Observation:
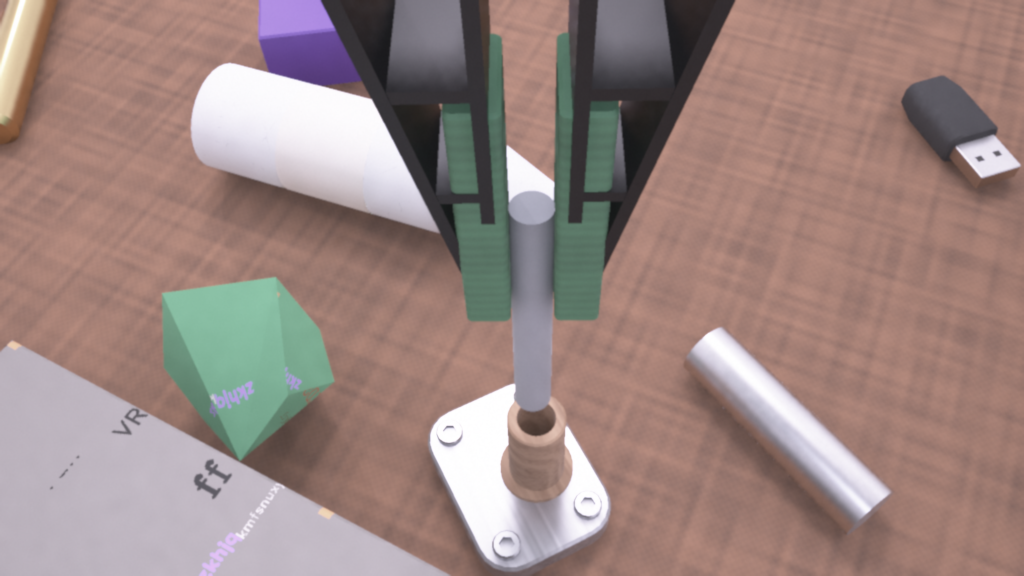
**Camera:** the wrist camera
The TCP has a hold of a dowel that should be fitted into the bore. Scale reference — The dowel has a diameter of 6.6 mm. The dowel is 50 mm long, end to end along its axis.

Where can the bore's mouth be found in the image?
(536, 418)
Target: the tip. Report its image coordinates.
(532, 395)
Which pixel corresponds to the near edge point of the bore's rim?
(536, 436)
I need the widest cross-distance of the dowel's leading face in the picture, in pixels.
36 px
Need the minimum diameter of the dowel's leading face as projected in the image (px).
31 px
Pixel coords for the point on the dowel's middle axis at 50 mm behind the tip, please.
(531, 208)
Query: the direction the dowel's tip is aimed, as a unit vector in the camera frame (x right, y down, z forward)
[0.02, 0.62, 0.78]
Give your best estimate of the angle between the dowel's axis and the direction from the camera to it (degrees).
32 deg
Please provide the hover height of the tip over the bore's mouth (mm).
8.2 mm
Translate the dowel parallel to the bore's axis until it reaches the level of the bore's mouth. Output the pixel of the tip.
(532, 416)
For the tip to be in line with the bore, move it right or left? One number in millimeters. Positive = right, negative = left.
0.7
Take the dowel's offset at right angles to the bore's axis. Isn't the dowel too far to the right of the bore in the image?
No
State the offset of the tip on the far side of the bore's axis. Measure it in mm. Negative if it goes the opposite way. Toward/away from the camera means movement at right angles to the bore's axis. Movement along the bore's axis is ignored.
0.4
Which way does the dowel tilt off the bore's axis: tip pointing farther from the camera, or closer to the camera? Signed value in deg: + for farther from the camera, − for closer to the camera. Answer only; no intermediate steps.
-4
